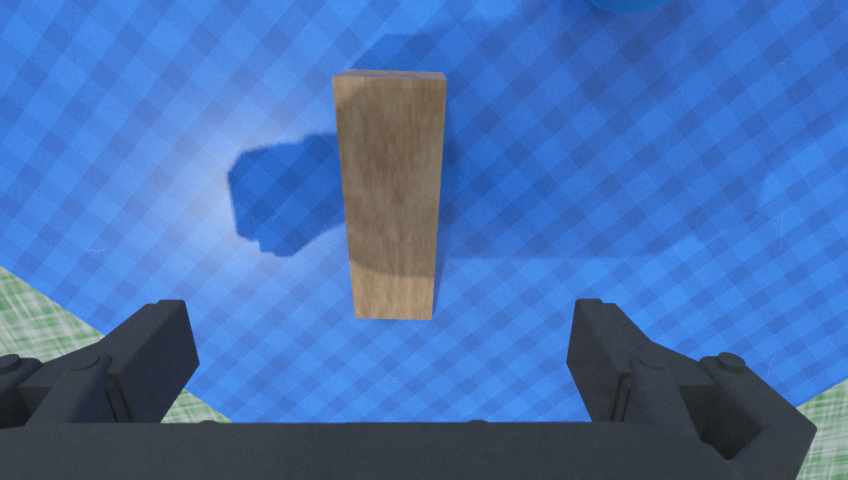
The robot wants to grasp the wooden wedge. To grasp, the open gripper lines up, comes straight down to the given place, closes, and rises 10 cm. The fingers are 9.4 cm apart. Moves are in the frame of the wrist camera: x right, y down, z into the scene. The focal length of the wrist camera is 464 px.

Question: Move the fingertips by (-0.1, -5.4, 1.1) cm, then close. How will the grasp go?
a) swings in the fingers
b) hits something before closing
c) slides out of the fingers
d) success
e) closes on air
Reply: d

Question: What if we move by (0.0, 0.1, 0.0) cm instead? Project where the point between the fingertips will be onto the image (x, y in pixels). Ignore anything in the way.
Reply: (382, 335)

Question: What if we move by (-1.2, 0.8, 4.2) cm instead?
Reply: (357, 332)
